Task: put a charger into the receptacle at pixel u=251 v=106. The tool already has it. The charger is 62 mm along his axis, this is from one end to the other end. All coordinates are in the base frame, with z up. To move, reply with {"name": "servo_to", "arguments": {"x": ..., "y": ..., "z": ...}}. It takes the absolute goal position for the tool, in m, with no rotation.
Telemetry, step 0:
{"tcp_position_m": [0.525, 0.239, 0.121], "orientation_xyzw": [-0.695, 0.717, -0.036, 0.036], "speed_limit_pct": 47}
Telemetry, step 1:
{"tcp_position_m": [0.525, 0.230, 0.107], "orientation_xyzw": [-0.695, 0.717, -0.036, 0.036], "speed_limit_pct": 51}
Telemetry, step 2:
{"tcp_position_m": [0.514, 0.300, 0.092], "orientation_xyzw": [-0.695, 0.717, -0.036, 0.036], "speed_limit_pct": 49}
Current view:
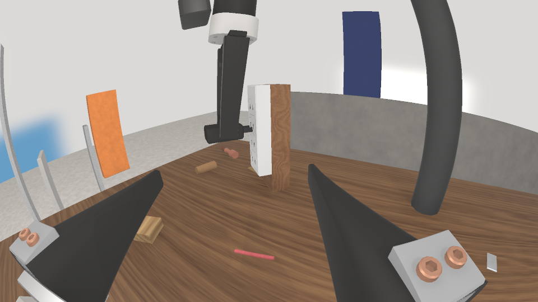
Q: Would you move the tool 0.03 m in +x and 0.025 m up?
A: {"name": "servo_to", "arguments": {"x": 0.544, "y": 0.300, "z": 0.117}}
